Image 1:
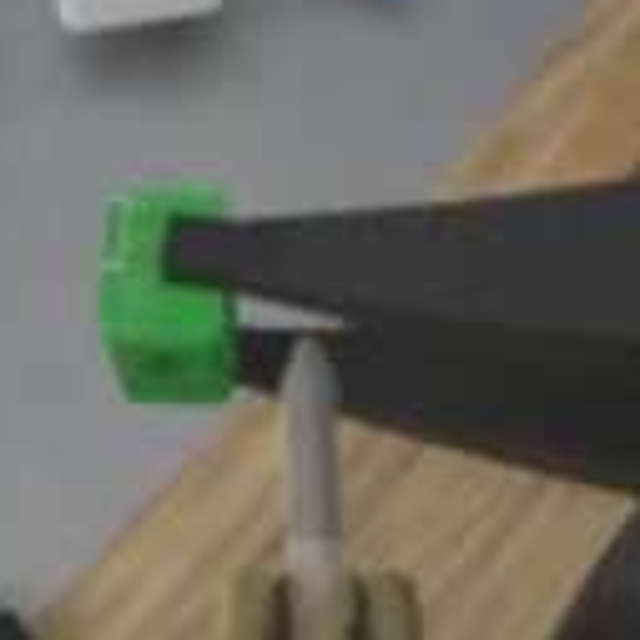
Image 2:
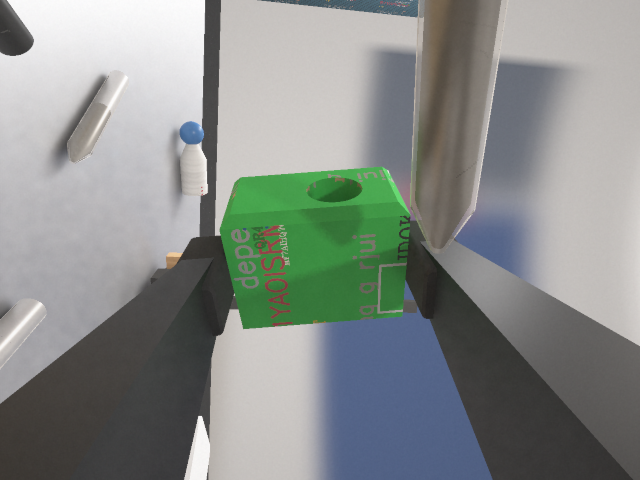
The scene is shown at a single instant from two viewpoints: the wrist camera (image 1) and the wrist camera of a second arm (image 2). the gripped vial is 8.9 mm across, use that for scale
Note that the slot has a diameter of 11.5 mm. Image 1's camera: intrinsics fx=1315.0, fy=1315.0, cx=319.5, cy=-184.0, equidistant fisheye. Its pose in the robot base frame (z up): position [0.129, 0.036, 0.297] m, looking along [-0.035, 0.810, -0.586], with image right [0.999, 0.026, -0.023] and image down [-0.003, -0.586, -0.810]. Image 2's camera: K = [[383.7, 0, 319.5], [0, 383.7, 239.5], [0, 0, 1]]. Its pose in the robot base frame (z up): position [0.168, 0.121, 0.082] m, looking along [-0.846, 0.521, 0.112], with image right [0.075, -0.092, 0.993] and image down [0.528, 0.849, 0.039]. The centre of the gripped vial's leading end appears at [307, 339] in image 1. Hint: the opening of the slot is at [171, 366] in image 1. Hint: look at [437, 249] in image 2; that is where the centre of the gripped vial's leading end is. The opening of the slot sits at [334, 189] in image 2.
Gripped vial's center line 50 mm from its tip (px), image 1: [319, 634]
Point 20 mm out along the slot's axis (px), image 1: [165, 472]
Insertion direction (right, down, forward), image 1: [0.00, -0.70, 0.71]
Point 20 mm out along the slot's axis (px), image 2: [329, 86]
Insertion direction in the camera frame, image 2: [0.06, 0.83, 0.55]
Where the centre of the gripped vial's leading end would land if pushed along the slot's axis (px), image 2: [437, 250]
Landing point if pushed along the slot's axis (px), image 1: [307, 338]

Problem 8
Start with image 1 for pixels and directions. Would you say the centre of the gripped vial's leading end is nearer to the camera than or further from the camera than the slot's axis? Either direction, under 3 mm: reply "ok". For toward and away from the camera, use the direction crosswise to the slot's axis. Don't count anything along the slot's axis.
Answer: Nearer

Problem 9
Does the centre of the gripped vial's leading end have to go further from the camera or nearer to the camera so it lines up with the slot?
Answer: Further

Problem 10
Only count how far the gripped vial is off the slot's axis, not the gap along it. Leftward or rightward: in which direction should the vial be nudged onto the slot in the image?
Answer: Leftward

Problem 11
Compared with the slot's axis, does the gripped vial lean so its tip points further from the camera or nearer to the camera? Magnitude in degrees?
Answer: Nearer, 2 deg

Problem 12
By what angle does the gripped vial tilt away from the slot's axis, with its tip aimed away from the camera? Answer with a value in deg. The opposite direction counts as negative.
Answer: -2
